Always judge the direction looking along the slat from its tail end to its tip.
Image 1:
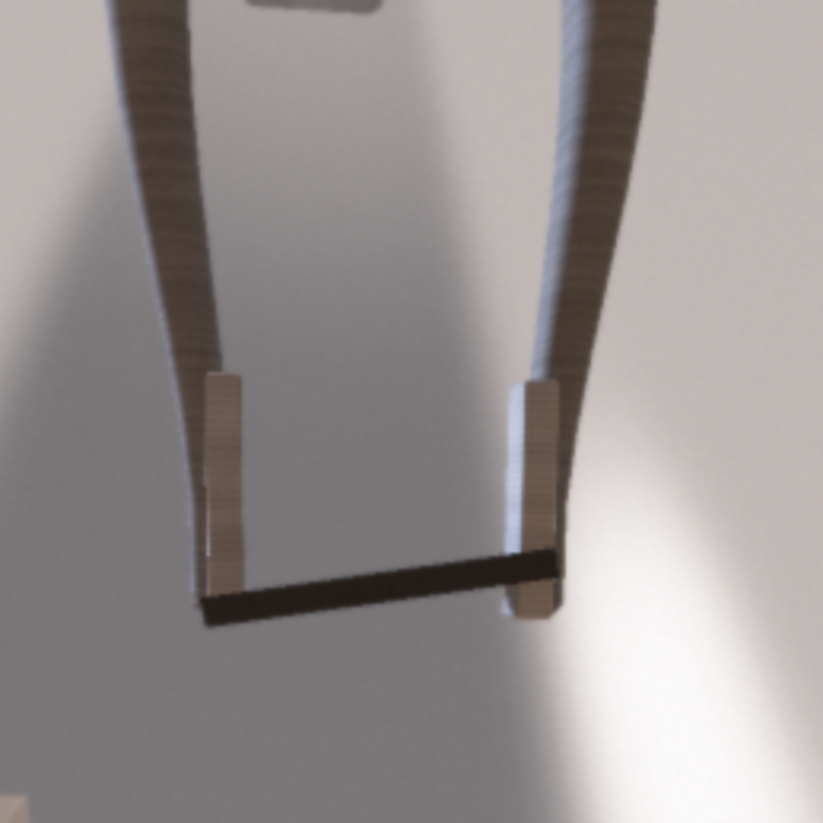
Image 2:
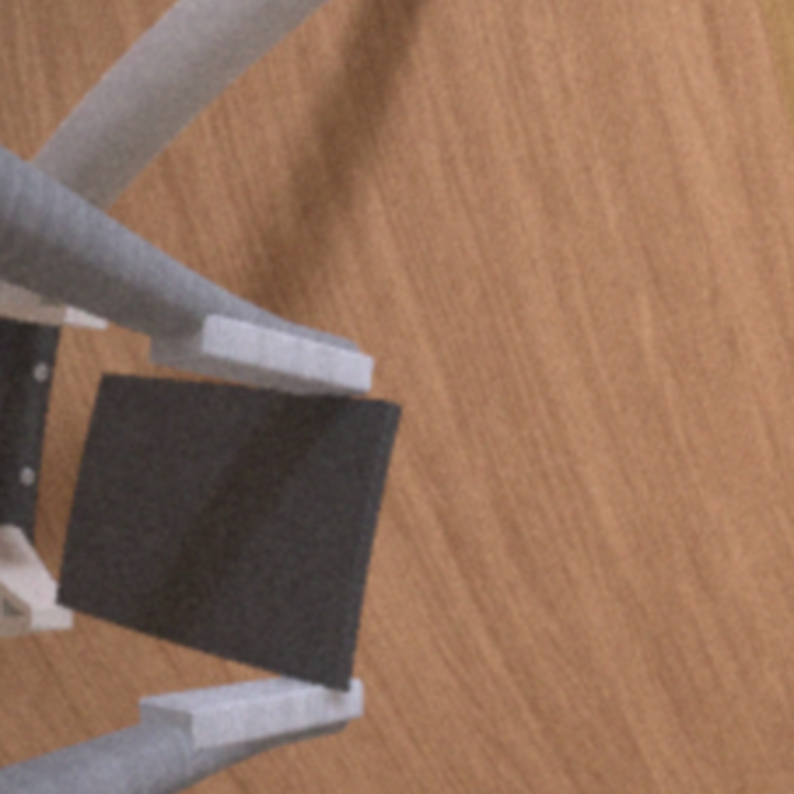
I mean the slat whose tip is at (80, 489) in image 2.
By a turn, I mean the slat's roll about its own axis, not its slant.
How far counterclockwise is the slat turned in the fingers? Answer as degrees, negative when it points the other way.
-8
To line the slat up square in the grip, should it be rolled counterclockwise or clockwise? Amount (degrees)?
8° counterclockwise
